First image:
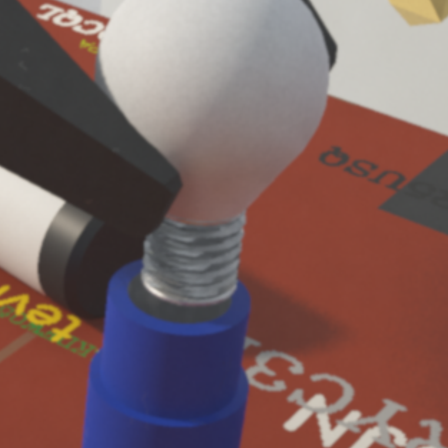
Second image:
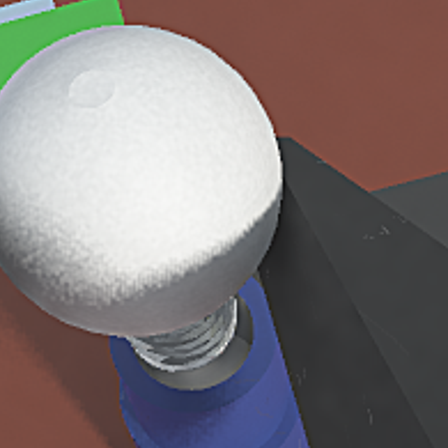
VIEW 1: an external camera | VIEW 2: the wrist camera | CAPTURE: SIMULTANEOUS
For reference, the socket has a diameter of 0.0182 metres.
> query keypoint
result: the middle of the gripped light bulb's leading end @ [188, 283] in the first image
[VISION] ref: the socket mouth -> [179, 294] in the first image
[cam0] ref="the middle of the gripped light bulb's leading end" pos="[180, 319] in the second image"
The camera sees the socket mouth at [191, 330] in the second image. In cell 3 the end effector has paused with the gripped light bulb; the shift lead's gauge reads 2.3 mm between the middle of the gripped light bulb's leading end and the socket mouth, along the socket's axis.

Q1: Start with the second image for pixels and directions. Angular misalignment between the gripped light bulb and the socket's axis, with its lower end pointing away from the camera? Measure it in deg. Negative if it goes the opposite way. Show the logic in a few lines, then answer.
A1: Lower end at [180, 319]
50 mm back along its center line: [106, 127]
If it were straight, that would be at [113, 113]
The difference has a component of 10.7 px nearer to the camera
At about 6.68 px/mm, that's 10.7 / 6.68 = 1.6 mm
Its tail end leans asin(1.6 / 50) = 2° that way, so its lower end points further from the camera
Answer: 2
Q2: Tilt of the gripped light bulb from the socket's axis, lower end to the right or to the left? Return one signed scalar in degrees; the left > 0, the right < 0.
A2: -1
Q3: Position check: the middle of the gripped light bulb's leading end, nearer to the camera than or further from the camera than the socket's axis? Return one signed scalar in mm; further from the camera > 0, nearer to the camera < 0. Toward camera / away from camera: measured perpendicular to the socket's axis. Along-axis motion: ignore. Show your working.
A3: The second image: lower end at [180, 319], socket at [191, 330]
The first image: lower end at [188, 283], socket at [179, 294]
Let g be the gap along the axis, d the offset away from the second image's camera, and s the offset to the right in the second image
s ≈ -1.0 mm
In the second image it looks 2.0 mm out along the axis: 0.48 g + 0.88 d = 2.0
In the first image it looks 2.2 mm out along the axis: 0.84 g - 0.24 d - 0.49 s = 2.2
Solving: g = 2.3 mm, d = 1.0 mm
Answer: 1.0
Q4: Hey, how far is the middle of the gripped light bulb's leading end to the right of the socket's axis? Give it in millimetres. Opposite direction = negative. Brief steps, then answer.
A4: Lower end at [180, 319], socket at [191, 330]
Gap along the axis ≈ 2.3 mm
Pushed straight in, it lands at [183, 326]
Its miss has a component of 6.7 px to the left
Scale that way ≈ 6.77 px/mm
Offset = 6.7 / 6.77 = 1.0 mm
Answer: -1.0
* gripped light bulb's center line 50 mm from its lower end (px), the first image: [217, 14]
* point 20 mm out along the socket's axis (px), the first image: [191, 195]
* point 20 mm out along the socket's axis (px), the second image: [169, 260]
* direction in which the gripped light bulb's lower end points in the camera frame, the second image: [0.27, 0.65, 0.71]
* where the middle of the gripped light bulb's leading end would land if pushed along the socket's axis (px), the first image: [187, 293]
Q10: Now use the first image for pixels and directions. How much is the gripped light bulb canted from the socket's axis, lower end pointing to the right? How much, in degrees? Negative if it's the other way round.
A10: 1
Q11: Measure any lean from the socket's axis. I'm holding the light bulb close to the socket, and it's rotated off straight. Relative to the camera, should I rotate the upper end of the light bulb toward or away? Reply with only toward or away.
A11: toward
